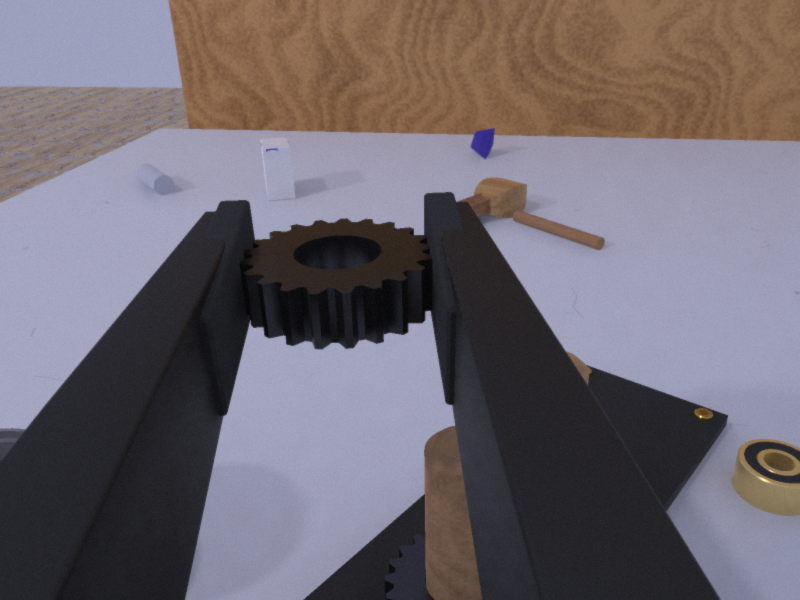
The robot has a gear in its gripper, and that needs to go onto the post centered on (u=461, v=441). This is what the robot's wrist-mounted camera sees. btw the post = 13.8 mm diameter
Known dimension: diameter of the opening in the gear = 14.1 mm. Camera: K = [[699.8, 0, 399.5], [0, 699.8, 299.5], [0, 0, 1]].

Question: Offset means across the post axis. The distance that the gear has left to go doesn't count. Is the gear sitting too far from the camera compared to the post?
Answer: Yes
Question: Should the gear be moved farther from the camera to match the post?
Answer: No
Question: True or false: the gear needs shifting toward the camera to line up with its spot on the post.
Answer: True
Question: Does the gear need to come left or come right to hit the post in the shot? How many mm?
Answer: Right, 20.3 mm
